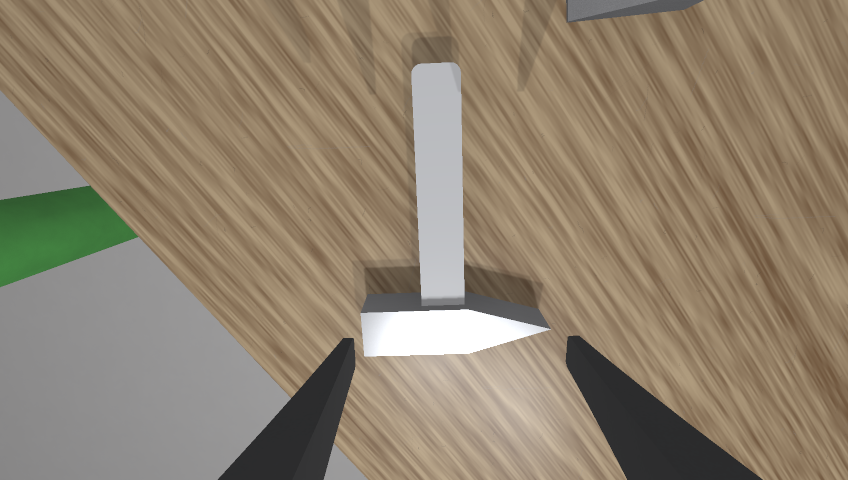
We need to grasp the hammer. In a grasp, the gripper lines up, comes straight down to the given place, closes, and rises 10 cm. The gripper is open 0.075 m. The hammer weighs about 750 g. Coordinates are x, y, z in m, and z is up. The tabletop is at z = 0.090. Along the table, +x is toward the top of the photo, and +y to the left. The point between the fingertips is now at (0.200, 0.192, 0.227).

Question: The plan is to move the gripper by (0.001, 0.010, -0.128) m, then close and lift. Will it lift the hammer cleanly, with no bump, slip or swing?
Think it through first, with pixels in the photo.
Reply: Open fingertips: (373, 248) and (488, 247)
Their height above the table: 0.010 m
Way in: clear.
The fingers overlap it by 0.013 m from their tips.
Width at the pads: 0.028 m
Once gripped, the pads press on it about 5° from head-on.
Weight: about 750 g
Center of mass: (437, 312), 0.044 m horizontally from the middle of where it's gripped
That's more twist than the pads can resist.
Answer: No.

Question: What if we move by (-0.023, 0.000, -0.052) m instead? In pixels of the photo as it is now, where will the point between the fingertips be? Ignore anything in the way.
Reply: (451, 337)

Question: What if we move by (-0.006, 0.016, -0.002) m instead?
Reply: (415, 361)
